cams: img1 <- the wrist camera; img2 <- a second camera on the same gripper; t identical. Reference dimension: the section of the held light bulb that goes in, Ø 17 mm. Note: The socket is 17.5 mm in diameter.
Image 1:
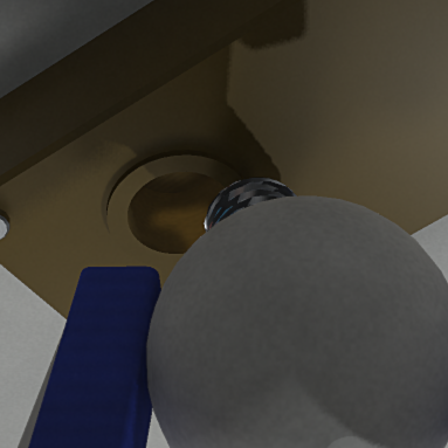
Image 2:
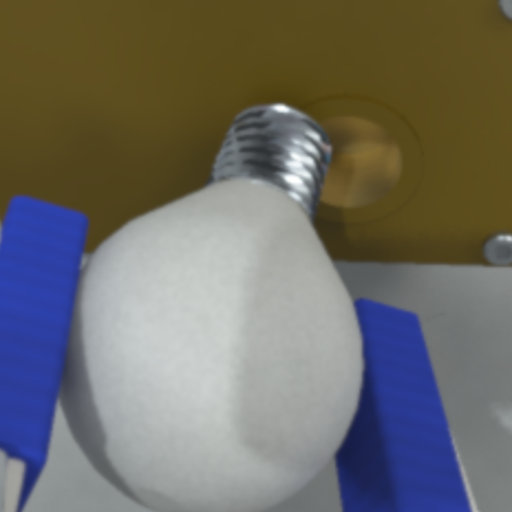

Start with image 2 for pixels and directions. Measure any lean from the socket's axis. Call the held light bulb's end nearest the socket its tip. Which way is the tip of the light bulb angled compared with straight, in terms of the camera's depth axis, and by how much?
Toward the camera, 14°
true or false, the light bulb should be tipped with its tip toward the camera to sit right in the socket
false
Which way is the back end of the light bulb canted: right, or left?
It's canted left.
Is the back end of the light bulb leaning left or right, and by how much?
Left, 6°
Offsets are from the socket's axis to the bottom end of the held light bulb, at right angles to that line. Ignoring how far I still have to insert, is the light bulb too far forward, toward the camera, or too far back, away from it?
It's too far forward.
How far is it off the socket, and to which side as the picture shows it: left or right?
10.9 mm to the left
